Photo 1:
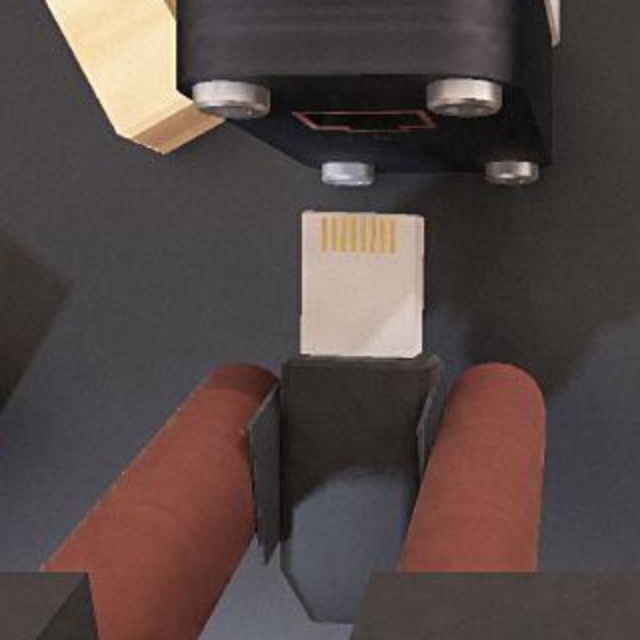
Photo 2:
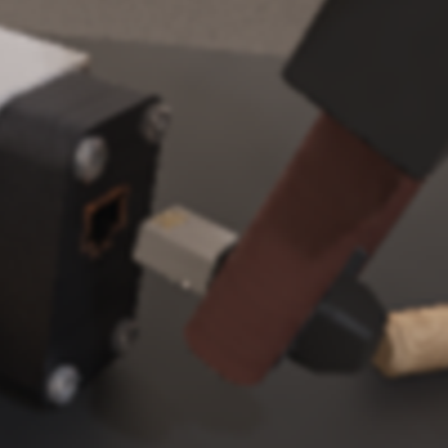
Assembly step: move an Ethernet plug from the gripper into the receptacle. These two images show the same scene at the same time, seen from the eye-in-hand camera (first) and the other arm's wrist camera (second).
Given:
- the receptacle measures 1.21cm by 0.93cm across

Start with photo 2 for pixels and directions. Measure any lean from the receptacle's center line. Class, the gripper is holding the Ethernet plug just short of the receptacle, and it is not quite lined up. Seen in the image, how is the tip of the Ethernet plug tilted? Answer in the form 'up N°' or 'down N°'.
up 6°
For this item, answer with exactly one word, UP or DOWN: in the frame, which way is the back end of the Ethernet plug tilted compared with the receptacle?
DOWN
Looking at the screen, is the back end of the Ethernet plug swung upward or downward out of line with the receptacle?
downward
